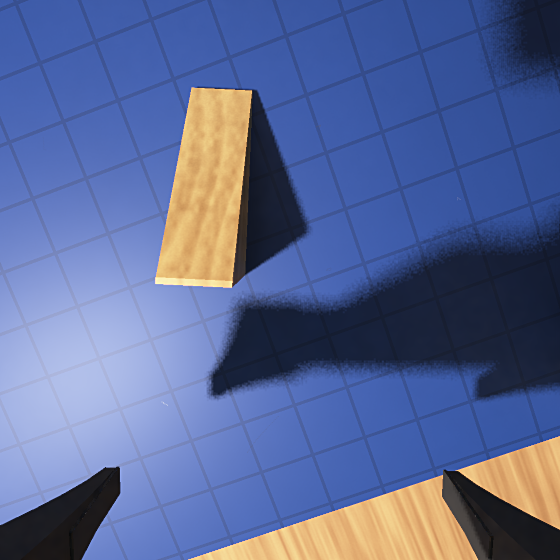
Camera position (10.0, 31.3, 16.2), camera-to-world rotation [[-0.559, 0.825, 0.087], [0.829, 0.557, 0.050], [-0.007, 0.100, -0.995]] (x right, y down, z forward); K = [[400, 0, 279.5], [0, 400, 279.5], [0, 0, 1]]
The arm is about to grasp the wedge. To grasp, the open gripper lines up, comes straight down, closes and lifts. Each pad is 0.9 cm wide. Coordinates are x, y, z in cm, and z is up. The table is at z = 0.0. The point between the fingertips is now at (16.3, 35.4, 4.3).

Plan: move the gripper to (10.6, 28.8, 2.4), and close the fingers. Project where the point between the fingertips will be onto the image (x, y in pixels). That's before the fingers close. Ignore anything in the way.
(214, 214)

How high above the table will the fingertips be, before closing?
2.4 cm

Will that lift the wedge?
Yes
